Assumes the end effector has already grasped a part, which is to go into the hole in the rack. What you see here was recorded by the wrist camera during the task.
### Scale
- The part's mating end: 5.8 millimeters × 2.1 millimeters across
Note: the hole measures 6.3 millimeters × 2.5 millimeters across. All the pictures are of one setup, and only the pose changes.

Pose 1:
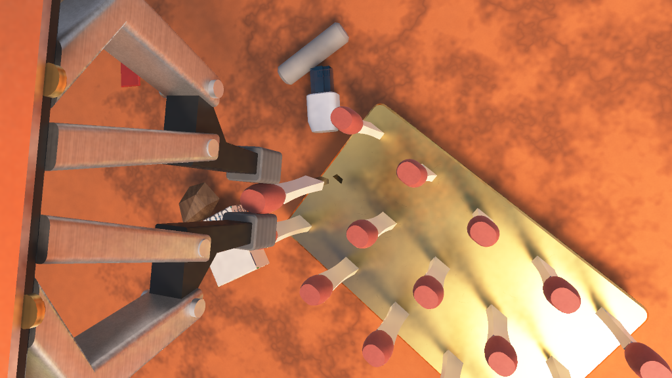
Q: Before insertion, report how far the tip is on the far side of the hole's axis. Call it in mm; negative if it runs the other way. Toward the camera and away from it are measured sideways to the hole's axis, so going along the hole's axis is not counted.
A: 0
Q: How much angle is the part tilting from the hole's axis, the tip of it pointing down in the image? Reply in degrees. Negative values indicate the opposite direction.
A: -5
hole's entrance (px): (338, 178)

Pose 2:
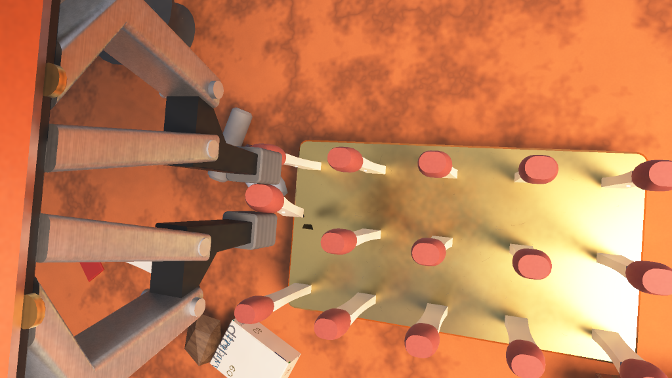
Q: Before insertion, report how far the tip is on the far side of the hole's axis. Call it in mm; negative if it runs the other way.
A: -1
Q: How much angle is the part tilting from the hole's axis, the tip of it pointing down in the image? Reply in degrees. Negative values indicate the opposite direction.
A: +5
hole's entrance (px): (307, 226)

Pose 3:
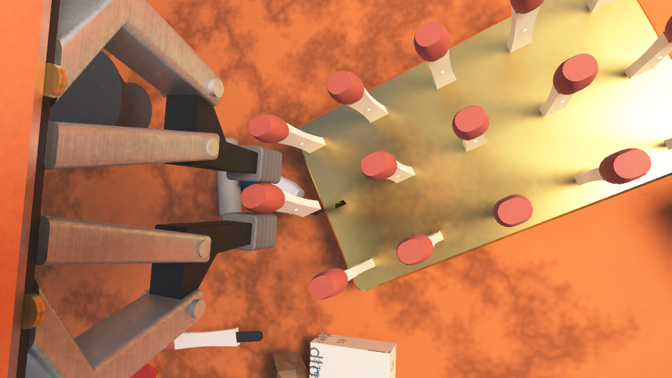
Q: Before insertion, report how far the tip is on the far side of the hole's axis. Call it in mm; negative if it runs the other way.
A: +9
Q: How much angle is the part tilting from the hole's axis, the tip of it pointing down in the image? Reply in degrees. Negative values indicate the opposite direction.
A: +5
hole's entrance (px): (340, 204)

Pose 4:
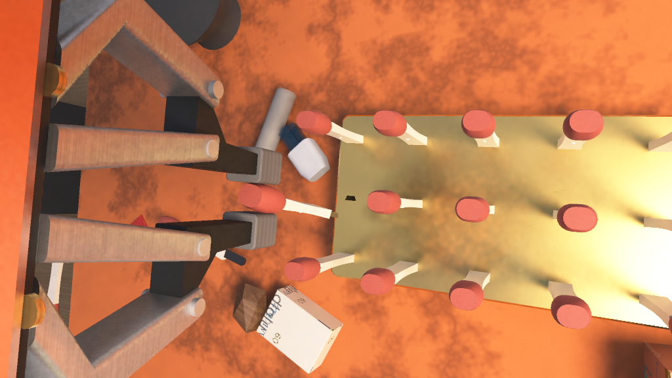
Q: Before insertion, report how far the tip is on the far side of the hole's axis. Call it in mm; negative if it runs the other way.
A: -2
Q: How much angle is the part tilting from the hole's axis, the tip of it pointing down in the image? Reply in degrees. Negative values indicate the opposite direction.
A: +6
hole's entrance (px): (350, 198)

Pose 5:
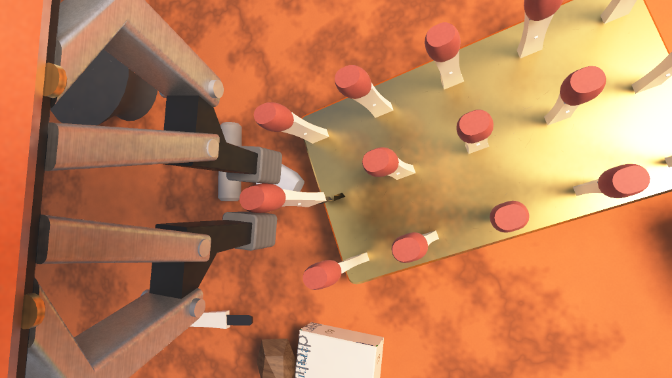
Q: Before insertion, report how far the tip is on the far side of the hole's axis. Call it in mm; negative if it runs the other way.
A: +5
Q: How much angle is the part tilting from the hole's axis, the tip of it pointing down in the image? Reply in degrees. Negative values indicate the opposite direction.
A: 0
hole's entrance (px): (338, 196)

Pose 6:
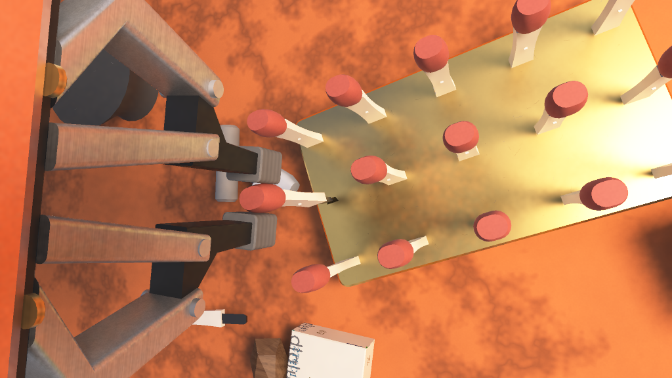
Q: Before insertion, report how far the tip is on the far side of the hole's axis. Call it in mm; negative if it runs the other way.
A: 0
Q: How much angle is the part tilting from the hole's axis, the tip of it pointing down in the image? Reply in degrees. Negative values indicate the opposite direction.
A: 0
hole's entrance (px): (332, 200)

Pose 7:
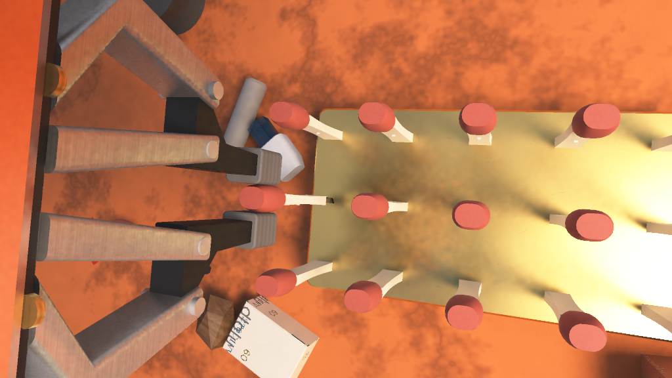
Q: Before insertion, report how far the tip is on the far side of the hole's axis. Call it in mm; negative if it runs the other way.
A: 0
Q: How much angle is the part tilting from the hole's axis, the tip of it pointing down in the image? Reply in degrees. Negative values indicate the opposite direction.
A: 0
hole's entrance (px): (328, 200)
